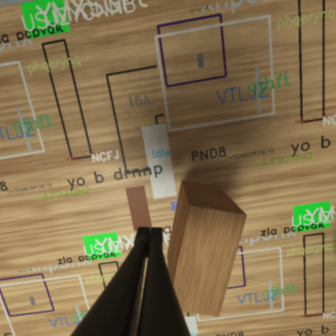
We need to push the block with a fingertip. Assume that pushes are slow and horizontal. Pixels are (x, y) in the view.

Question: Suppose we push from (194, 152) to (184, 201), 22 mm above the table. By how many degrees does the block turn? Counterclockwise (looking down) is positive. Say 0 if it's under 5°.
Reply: 11
